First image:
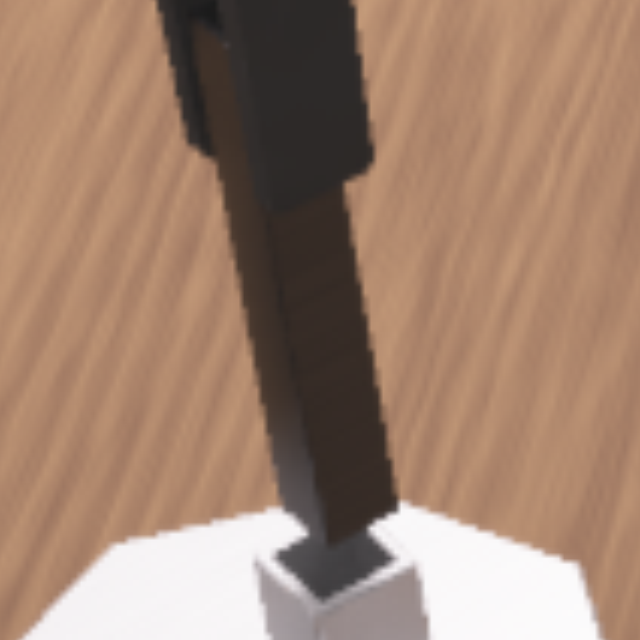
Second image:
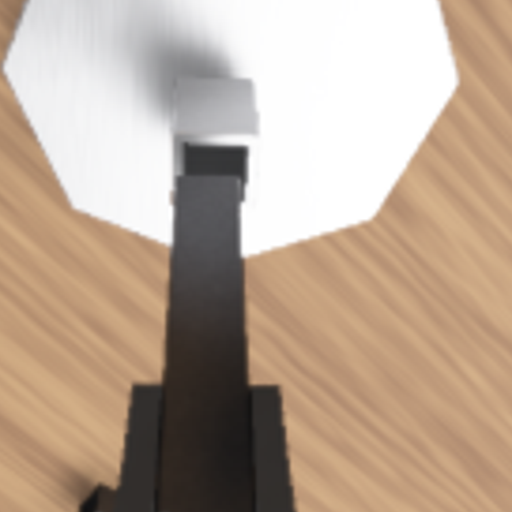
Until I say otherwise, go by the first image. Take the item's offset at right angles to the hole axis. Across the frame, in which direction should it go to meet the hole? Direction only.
left
